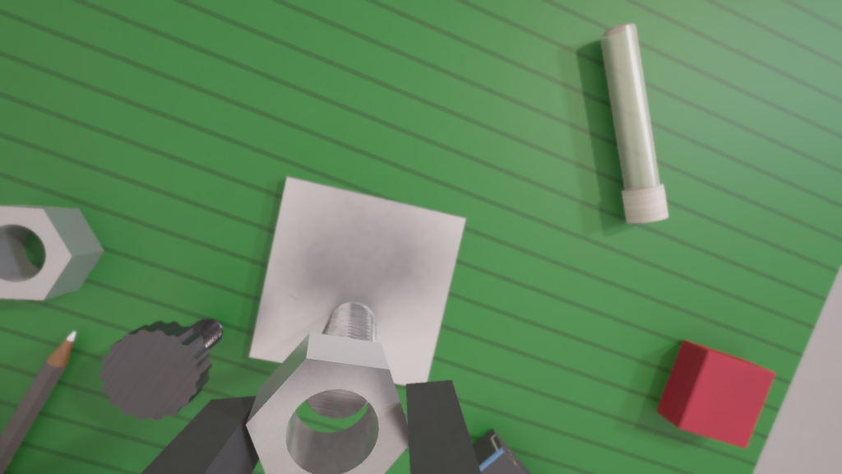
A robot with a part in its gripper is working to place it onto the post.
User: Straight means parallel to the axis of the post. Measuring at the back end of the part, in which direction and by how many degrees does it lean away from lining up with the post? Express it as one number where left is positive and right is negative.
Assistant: -7°
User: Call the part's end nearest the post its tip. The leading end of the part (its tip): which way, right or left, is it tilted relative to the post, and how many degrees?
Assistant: Left, 7°
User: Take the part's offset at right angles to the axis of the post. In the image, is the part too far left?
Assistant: Yes
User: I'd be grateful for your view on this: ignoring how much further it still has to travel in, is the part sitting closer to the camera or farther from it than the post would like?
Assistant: farther
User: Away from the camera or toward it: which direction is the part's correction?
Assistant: Toward the camera.
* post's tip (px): [337, 386]
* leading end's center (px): [332, 395]
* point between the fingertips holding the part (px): [336, 412]
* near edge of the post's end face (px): [345, 354]
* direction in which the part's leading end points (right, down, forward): [-0.22, -0.11, 0.97]
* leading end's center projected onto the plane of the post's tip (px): [334, 389]
